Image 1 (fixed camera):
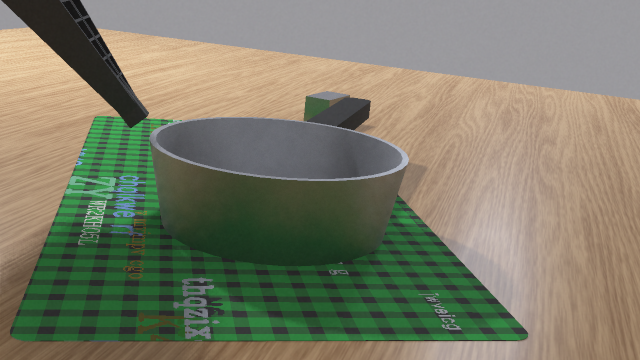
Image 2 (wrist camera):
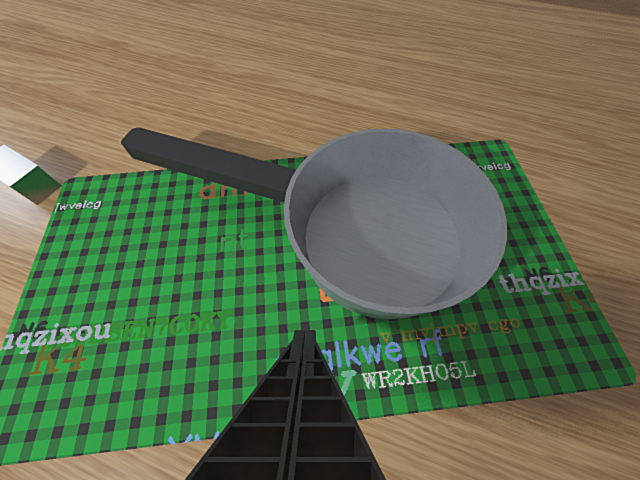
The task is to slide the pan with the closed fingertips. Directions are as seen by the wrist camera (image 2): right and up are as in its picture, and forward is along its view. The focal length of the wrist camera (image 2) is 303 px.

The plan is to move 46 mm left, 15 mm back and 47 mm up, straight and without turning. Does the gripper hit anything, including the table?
No

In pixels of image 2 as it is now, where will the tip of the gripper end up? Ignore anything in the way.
[212, 256]

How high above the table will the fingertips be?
79 mm
